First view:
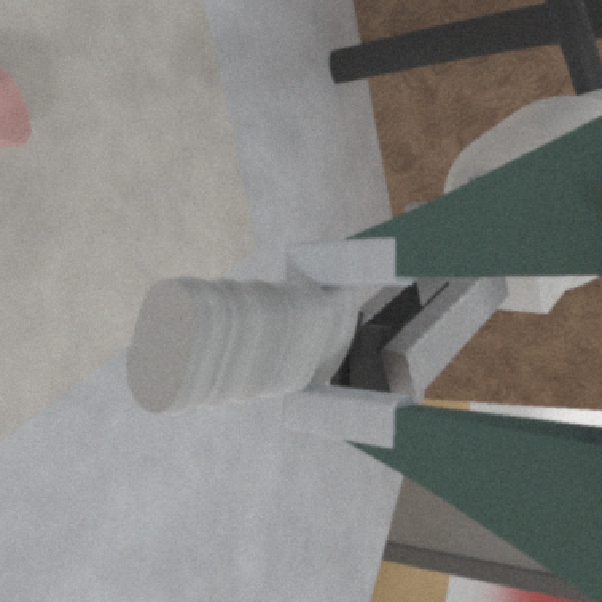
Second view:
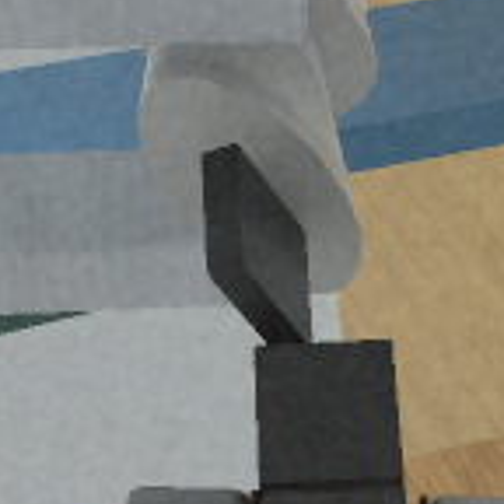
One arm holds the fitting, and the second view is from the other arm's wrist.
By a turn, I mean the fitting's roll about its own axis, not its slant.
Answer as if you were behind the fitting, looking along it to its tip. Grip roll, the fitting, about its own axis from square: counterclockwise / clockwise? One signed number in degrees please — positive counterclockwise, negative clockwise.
-23
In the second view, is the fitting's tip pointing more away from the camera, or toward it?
toward
